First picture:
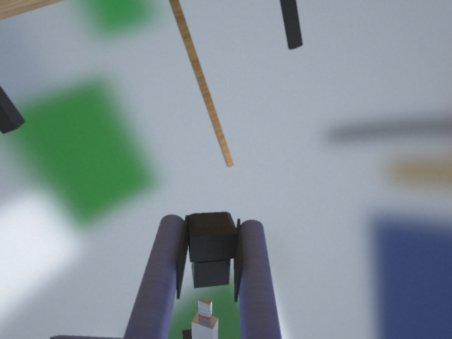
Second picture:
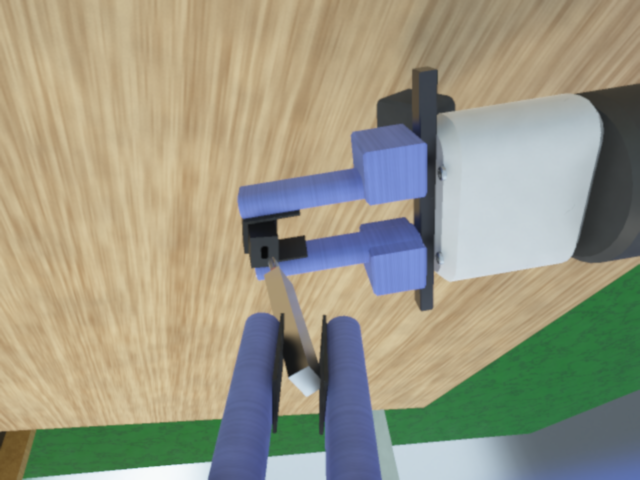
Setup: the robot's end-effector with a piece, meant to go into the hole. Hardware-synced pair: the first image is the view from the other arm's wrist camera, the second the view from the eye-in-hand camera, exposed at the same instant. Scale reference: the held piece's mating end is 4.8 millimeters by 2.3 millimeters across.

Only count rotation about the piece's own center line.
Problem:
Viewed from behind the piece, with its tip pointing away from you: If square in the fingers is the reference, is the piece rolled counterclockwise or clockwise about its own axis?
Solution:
counterclockwise

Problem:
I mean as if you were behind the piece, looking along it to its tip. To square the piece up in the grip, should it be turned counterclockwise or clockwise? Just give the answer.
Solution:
clockwise
